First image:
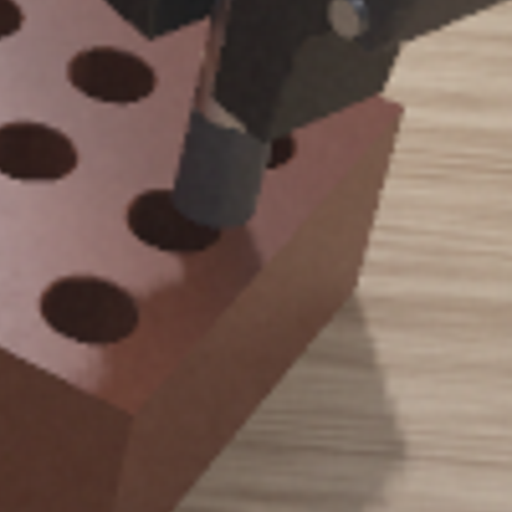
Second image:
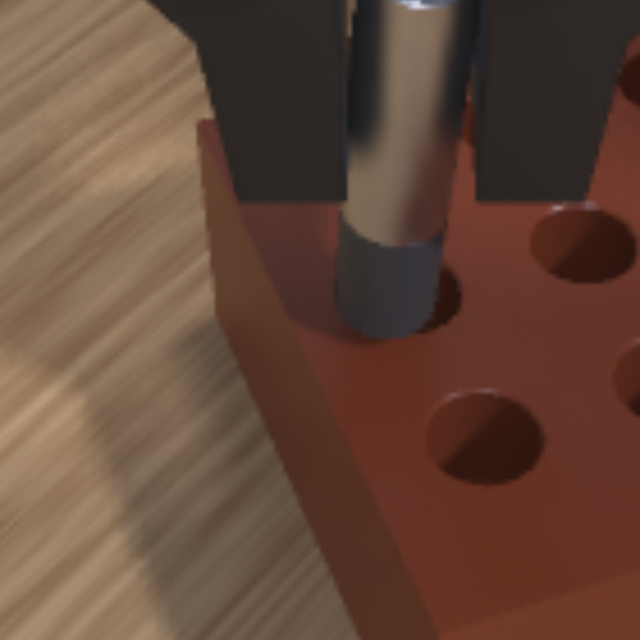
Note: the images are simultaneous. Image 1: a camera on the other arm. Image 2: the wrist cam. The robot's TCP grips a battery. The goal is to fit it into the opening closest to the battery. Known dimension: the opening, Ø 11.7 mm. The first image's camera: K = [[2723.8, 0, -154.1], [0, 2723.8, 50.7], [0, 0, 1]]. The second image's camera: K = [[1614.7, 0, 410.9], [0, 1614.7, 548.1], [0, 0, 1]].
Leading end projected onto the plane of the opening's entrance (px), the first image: (209,221)
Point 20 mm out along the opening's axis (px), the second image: (410,146)
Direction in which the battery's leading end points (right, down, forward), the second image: [-0.08, 0.49, 0.87]
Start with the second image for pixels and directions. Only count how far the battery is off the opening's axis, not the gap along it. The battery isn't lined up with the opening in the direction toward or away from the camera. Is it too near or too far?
Too near
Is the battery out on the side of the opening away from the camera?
No
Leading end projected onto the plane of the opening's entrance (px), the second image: (383,318)
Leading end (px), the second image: (384,300)
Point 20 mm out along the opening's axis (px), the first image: (199,95)
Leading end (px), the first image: (212,205)
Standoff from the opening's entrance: 2.6 mm
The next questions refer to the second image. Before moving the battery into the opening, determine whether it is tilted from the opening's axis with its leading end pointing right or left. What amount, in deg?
Left, 3°
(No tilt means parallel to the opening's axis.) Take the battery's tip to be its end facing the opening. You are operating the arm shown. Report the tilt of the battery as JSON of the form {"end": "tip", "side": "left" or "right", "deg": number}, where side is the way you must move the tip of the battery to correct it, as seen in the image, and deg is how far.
{"end": "tip", "side": "right", "deg": 3}
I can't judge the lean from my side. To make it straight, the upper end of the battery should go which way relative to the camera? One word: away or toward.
away
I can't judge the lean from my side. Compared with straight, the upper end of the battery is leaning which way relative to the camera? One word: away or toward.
toward
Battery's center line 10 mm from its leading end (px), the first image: (228,139)
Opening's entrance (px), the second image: (406,291)
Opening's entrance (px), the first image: (173,220)
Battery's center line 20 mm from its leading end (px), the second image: (399,166)
